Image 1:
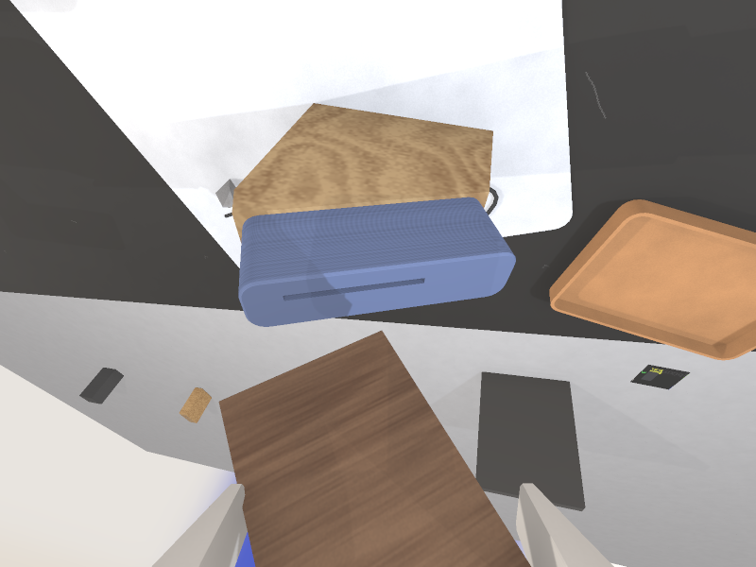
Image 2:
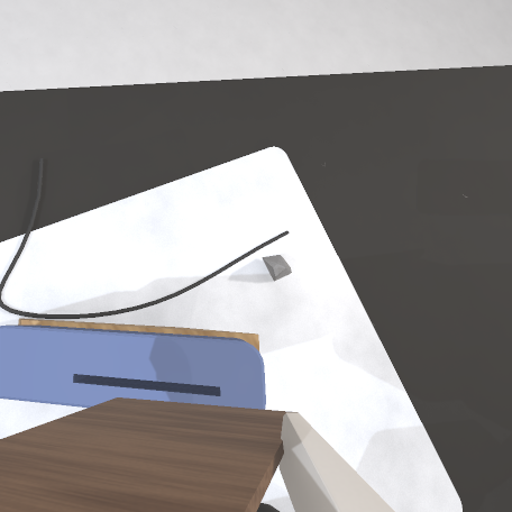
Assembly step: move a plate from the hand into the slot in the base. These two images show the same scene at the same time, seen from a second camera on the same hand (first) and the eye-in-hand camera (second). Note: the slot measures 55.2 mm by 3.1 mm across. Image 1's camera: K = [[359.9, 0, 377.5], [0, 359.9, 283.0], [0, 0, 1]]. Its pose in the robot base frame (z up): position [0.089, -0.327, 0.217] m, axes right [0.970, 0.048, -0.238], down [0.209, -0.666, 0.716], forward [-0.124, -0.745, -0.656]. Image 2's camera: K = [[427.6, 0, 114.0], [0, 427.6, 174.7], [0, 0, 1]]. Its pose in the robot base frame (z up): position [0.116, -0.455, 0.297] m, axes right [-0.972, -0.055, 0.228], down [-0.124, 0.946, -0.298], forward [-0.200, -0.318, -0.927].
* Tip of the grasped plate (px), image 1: (306, 364)
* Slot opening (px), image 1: (356, 289)
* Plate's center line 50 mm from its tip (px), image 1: (377, 531)
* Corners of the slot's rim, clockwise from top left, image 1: (282, 295), (425, 277), (424, 283), (284, 301)
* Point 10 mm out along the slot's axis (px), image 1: (361, 309)
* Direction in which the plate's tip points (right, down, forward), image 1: [-0.46, -0.65, 0.60]
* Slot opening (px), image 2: (143, 384)
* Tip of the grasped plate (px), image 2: (199, 408)
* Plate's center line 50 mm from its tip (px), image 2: (124, 455)
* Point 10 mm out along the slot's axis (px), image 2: (139, 388)
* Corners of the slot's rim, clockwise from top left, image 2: (73, 373), (220, 386), (220, 396), (72, 382)
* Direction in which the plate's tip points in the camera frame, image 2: [0.47, 0.27, 0.84]
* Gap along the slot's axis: 29.9 mm
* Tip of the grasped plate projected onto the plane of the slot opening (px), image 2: (202, 393)
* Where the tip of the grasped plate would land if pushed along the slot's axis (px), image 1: (300, 294)
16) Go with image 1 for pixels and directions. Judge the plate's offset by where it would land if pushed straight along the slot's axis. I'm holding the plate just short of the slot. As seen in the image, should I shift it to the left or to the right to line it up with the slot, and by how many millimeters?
To the right, 21.2 mm
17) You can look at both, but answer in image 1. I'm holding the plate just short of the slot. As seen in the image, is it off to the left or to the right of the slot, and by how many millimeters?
To the left, 21.2 mm
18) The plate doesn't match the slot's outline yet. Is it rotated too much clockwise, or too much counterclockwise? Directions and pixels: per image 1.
It's rotated too much counterclockwise.
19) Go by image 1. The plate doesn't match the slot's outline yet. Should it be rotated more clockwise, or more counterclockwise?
It should be rotated more clockwise.
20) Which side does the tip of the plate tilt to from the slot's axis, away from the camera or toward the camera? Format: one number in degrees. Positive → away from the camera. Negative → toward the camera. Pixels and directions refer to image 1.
+1
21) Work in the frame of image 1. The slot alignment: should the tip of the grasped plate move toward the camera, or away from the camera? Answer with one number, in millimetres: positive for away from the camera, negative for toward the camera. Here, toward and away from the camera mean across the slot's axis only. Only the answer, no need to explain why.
+2.1
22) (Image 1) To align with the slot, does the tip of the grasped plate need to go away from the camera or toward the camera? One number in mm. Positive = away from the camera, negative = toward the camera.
+2.1
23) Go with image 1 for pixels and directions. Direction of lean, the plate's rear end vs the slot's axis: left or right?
Right
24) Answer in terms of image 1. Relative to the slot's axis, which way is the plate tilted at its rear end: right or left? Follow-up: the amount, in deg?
Right, 15 degrees
